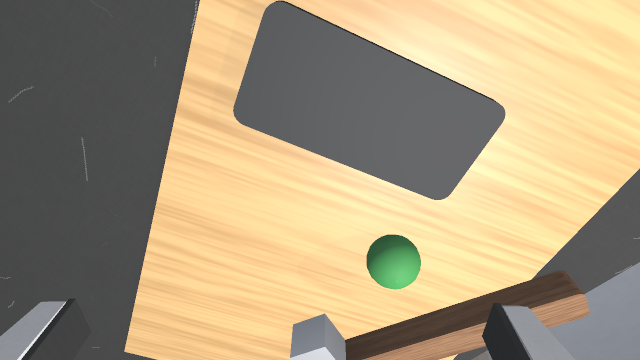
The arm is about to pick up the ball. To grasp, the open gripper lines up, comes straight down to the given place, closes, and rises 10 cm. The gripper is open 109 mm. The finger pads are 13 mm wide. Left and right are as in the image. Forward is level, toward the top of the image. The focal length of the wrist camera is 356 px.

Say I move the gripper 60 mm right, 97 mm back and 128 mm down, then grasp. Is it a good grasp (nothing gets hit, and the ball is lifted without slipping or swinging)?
Yes

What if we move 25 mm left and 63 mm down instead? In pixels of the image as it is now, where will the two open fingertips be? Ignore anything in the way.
(112, 191) and (368, 193)

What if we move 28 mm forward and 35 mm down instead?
(119, 164) and (463, 166)
